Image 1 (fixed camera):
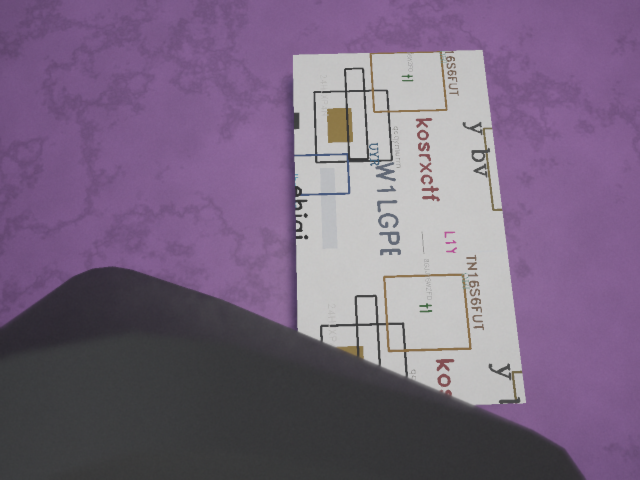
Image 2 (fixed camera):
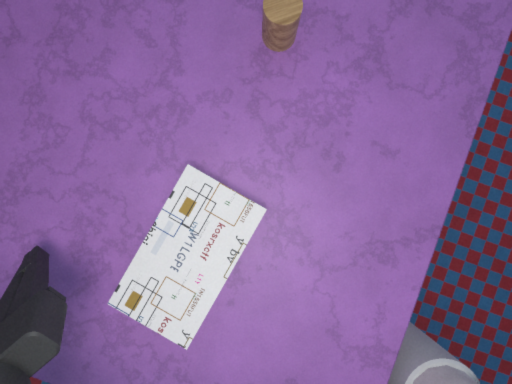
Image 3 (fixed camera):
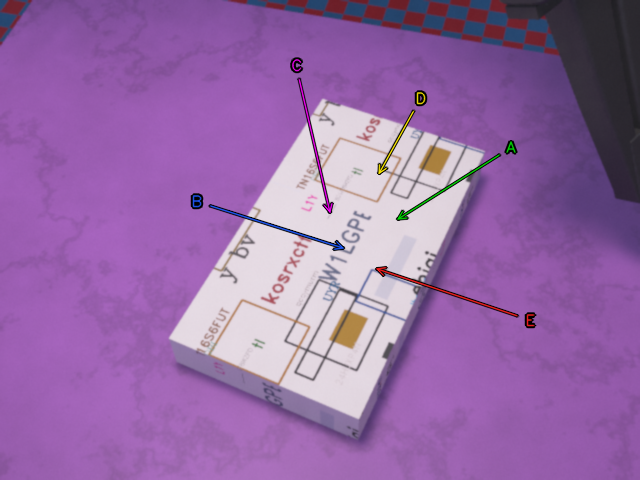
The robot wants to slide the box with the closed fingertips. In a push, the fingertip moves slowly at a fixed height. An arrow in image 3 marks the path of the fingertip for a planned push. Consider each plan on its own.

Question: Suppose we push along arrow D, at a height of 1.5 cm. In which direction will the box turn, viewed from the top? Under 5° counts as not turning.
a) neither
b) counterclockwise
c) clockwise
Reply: a

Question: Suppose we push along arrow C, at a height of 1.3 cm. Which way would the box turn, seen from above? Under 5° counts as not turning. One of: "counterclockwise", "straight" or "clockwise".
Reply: clockwise
